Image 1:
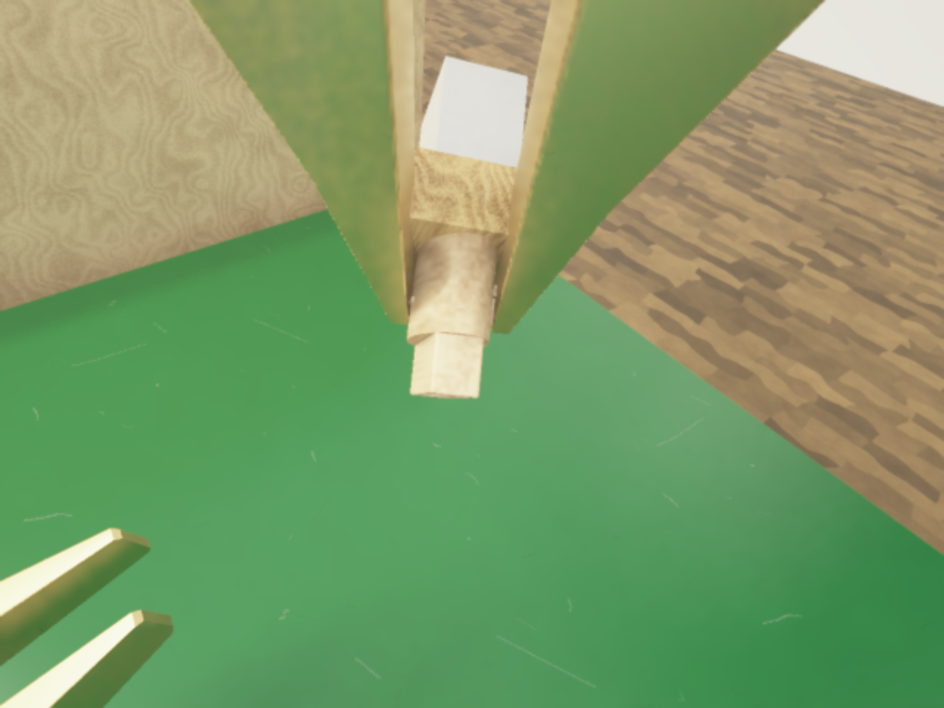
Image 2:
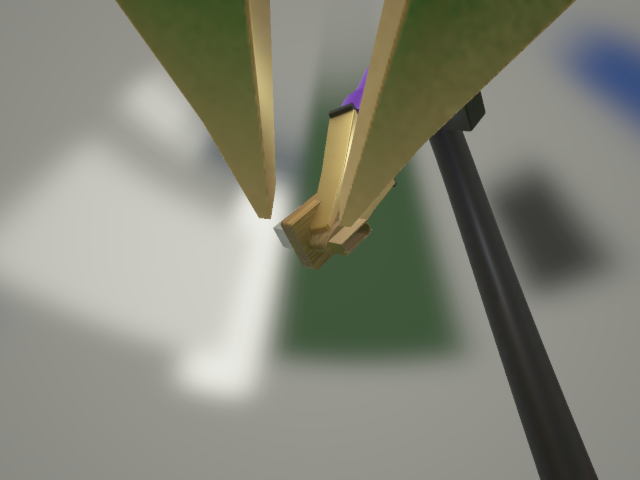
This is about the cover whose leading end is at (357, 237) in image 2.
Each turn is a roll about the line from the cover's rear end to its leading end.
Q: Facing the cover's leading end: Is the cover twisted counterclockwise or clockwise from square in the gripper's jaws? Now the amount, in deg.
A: clockwise, 12°
